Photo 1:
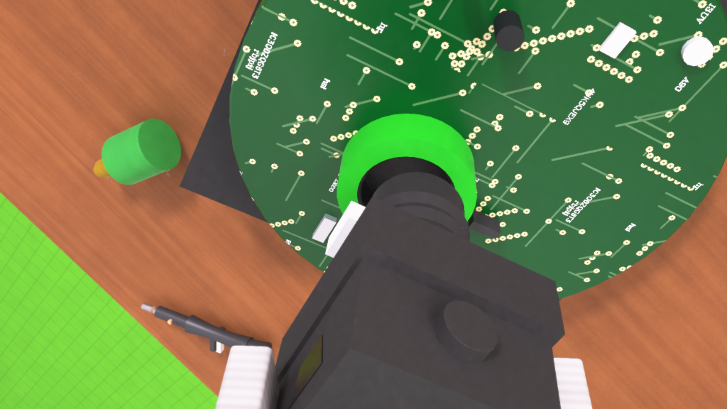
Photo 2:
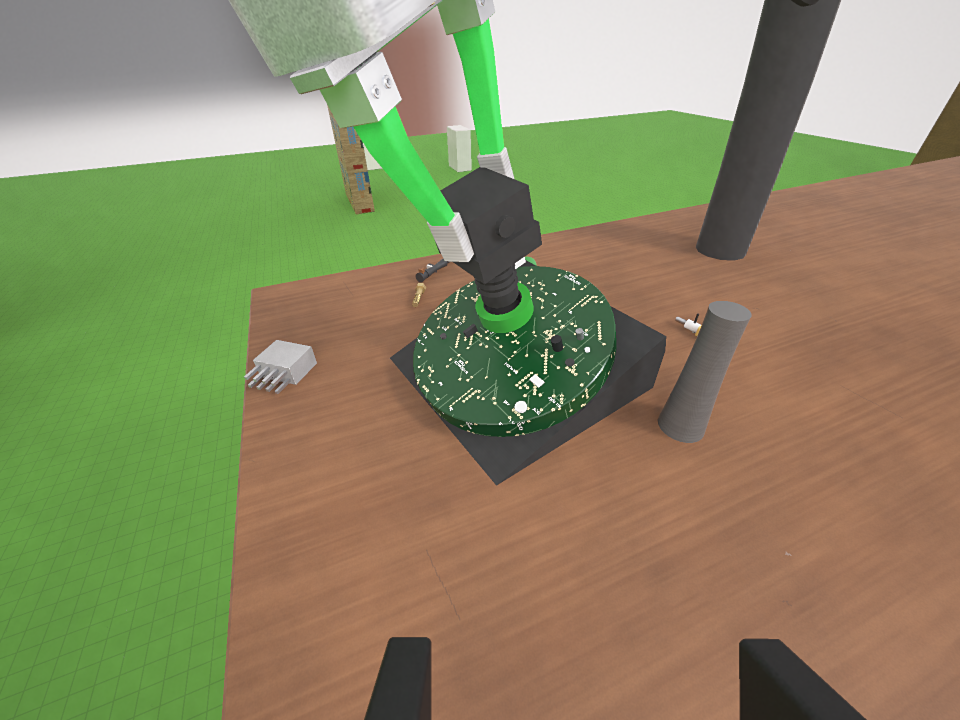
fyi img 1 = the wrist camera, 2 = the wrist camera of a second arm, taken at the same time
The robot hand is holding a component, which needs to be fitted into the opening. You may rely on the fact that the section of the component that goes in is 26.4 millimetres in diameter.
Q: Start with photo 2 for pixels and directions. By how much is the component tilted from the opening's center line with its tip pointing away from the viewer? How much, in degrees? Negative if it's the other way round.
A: 1
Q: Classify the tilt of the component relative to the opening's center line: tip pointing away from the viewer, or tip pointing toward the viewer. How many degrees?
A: 1° away
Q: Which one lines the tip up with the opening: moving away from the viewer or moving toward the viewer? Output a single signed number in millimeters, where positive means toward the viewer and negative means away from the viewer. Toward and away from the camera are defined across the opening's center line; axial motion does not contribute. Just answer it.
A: -4
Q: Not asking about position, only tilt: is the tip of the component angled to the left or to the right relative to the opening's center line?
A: left
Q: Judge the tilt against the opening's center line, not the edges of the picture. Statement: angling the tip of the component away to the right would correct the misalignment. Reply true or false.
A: true
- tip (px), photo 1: [416, 209]
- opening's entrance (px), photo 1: [406, 196]
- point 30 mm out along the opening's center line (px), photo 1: [403, 270]
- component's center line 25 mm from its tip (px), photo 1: [413, 268]
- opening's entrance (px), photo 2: [502, 300]
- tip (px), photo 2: [500, 295]
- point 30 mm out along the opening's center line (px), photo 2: [491, 268]
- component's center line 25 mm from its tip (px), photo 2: [493, 267]
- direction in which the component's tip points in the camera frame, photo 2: [0.23, 0.63, 0.74]
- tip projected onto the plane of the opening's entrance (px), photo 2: [503, 303]
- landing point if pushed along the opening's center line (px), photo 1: [417, 191]
